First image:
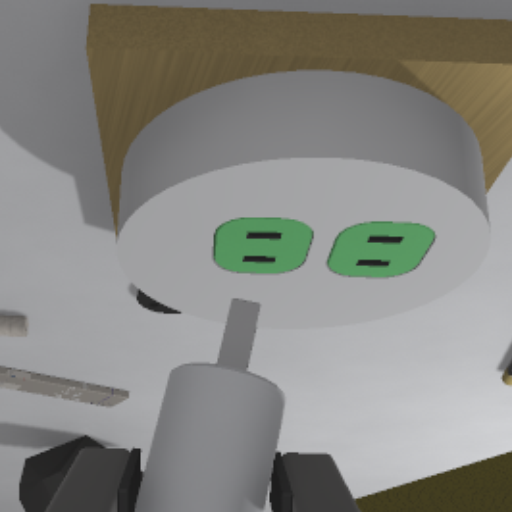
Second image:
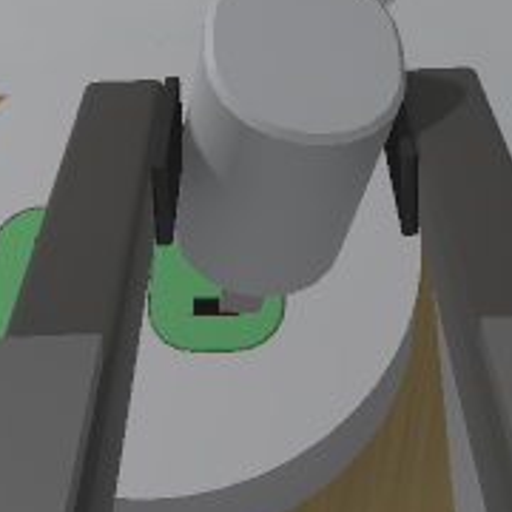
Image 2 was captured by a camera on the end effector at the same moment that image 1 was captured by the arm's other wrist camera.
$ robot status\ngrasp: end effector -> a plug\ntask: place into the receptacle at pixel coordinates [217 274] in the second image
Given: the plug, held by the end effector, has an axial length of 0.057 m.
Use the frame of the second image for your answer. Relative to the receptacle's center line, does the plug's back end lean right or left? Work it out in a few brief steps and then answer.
Leading end at [237, 272]
50 mm back along its center line: [297, 77]
If it were straight, that would be at [218, 75]
The difference has a component of 78.3 px right
At about 7.84 px/mm, that's 78.3 / 7.84 = 10.0 mm
Its back end leans asin(10.0 / 50) = 12° that way, so its leading end points left
Final answer: Right

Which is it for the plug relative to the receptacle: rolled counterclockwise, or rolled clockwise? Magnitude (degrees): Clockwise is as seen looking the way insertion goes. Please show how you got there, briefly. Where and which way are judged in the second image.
Across its leading end, its midline runs from [218, 271] to [257, 273]
Matched to the receptacle, that would run from [218, 271] to [257, 274]
So it's rolled about 1° counterclockwise
Final answer: Counterclockwise, 1°

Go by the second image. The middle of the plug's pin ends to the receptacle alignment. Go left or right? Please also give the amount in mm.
Left, 3.4 mm

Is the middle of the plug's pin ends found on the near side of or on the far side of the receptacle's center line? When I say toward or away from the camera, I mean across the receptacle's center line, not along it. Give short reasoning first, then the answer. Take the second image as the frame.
The second image: leading end at [237, 272], receptacle at [217, 274]
The first image: leading end at [245, 312], receptacle at [261, 247]
Let g be the gap along the axis, d the offset away from the second image's camera, and s the offset to the right in the second image
s ≈ 3.4 mm
In the second image it looks -0.2 mm out along the axis: 0.5 g + 0.87 d - 0.01 s = -0.2
In the first image it looks 14.4 mm out along the axis: 0.89 g + 0.46 d + 0.01 s = 14.4
Solving: g = 23.1 mm, d = -13.5 mm
Final answer: Near side
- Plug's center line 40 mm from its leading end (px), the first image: [204, 487]
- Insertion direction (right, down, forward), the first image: [0.02, -0.94, 0.35]
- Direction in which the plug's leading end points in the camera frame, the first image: [0.22, -0.91, 0.34]
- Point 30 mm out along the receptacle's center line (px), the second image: [205, 180]
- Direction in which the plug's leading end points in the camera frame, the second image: [-0.18, 0.64, 0.75]
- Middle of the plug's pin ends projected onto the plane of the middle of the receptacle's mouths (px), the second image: [244, 340]
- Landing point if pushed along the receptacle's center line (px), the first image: [245, 221]
